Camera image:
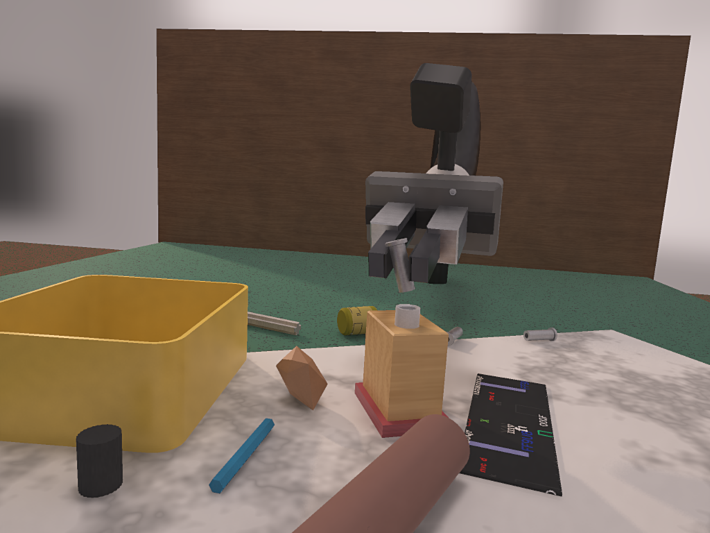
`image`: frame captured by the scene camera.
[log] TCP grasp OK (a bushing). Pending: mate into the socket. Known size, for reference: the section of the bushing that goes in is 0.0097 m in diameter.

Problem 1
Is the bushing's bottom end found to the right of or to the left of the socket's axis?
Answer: Left
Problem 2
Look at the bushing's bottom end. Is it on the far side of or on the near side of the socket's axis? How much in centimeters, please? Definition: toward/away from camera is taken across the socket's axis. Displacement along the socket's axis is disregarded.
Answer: Unclear from this view: probably between 0.3 cm to the near side and 0.8 cm to the far side. I'd look again from closer, or from another side.
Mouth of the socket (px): (408, 307)
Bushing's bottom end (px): (406, 290)
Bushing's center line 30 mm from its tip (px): (395, 240)
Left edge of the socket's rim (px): (399, 306)
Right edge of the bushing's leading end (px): (415, 288)
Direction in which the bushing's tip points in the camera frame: [0.22, 0.97, 0.07]
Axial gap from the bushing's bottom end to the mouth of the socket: 1.0 cm
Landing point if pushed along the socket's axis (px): (405, 306)
